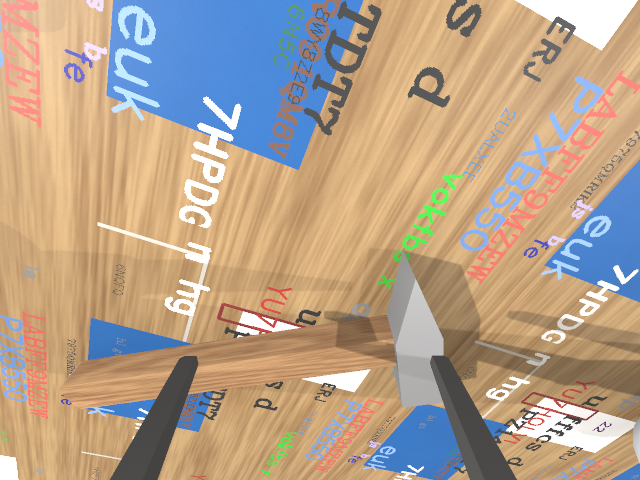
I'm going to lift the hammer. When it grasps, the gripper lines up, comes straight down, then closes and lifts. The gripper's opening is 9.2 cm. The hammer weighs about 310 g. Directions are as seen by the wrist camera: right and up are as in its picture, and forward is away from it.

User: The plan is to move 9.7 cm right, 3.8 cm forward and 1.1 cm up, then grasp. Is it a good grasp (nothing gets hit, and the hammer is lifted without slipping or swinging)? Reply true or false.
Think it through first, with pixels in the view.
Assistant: Open fingertips: (416, 310) and (594, 310)
Their height above the table: 0.7 cm
Way in: a finger hits the hammer at (424, 336).
Answer: false

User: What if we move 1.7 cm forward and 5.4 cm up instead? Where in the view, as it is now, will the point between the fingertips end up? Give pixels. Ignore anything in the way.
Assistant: (315, 225)

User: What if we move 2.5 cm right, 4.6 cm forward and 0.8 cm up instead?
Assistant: (363, 312)

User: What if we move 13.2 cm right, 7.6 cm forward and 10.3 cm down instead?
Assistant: (525, 477)

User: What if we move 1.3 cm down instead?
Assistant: (313, 392)
